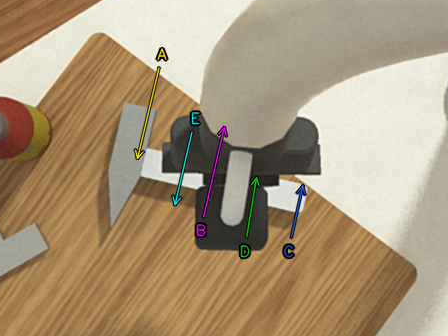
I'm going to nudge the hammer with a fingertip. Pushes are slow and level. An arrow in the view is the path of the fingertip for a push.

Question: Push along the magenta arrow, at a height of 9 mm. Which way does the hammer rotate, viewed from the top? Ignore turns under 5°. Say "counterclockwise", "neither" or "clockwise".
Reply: counterclockwise
